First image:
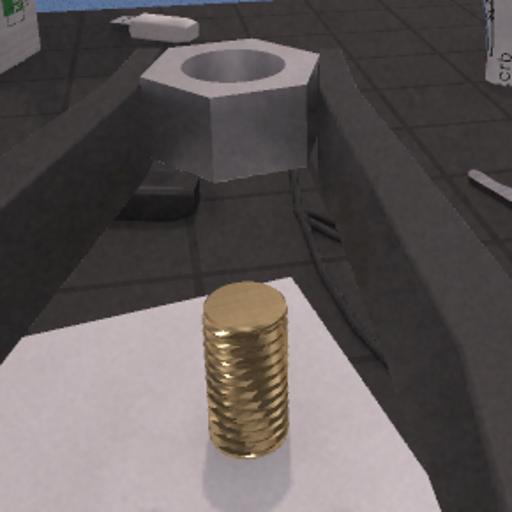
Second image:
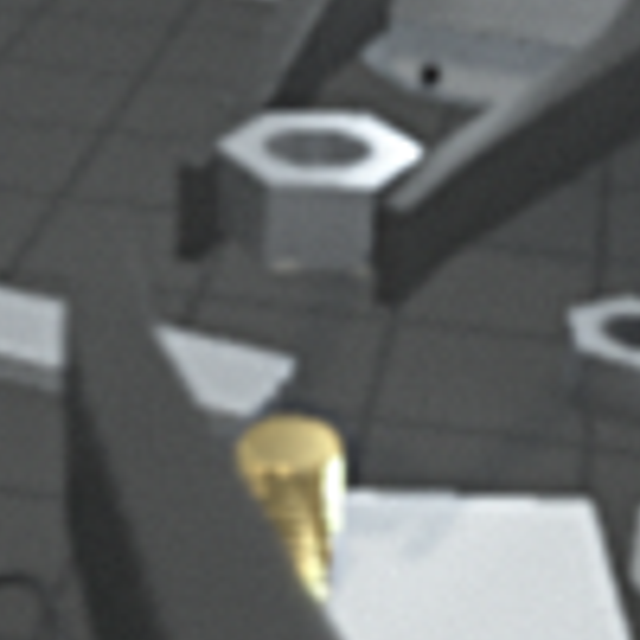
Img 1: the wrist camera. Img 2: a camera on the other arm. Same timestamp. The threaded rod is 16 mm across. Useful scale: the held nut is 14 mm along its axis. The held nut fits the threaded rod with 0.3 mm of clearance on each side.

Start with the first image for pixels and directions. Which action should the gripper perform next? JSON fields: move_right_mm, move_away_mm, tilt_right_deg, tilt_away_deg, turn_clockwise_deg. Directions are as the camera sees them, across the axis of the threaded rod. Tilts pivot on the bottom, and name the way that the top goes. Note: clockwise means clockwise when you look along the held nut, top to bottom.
{"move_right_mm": 0.5, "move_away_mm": 4.9, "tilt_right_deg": 0, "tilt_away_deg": 0, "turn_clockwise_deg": 0}
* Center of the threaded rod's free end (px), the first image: (244, 303)
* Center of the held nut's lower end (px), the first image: (236, 143)
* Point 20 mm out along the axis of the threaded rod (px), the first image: (241, 206)
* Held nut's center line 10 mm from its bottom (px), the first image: (234, 86)
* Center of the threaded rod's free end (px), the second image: (290, 442)
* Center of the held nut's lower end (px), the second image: (314, 232)
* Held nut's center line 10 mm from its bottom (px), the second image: (318, 170)
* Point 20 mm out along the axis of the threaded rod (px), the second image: (297, 329)
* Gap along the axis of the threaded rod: 34.2 mm
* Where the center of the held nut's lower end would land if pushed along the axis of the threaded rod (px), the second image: (301, 428)
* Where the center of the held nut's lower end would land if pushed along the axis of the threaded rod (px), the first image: (242, 319)
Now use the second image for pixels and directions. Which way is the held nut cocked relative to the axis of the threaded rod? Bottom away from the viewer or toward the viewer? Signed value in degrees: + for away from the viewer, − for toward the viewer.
0
